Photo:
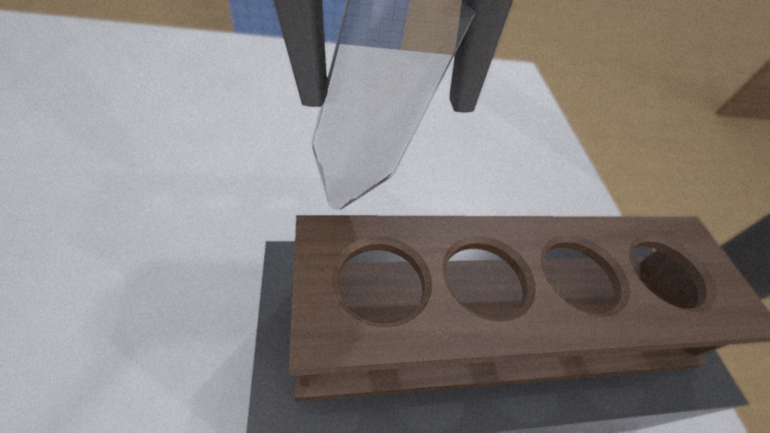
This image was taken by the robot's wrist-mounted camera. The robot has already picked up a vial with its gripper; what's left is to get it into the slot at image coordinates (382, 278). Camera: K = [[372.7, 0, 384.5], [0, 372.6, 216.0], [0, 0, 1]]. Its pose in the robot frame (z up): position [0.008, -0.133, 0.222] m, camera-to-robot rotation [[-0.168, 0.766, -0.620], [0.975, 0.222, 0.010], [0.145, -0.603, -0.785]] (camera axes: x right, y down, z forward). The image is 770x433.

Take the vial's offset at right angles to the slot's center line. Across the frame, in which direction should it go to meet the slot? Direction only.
right

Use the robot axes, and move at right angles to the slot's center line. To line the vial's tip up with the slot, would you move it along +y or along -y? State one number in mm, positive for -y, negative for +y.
-22.4

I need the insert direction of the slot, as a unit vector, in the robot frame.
[0.00, 0.00, -1.00]

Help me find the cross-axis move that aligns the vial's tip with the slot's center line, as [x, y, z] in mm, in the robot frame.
[26.6, 22.4, 0.0]

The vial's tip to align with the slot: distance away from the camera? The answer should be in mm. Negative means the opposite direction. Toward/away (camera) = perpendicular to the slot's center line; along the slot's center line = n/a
-28.3

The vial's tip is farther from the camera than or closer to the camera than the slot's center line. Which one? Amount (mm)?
Farther, 28.3 mm

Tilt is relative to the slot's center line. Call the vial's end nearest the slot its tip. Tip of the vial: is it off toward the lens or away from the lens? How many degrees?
Toward the lens, 3°

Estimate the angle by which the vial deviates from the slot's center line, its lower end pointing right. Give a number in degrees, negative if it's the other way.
-11

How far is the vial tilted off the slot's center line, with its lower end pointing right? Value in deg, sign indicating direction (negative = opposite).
-11

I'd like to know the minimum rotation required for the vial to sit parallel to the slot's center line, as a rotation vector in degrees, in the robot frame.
[10, 4, 0]

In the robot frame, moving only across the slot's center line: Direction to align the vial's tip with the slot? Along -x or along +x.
+x
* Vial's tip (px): (336, 202)
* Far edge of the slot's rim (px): (386, 241)
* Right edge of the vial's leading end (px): (346, 205)
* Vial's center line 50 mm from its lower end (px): (379, 88)
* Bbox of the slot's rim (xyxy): [338, 241, 426, 321]
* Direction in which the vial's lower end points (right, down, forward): [-0.33, 0.61, 0.72]
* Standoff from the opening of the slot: 0.9 mm
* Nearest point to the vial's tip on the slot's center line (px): (383, 277)
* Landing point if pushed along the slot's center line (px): (336, 203)
